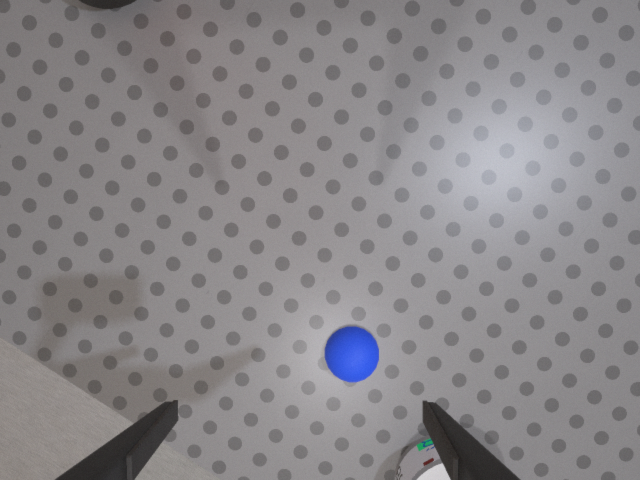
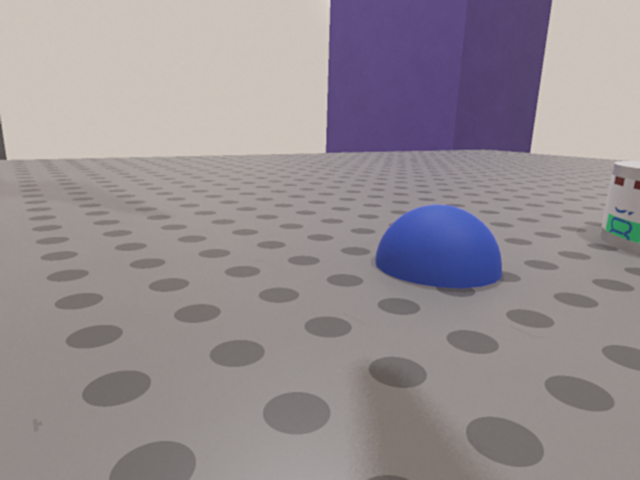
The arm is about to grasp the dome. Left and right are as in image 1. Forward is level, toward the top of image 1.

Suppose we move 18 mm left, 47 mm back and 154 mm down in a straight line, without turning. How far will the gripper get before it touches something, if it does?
About 151 mm
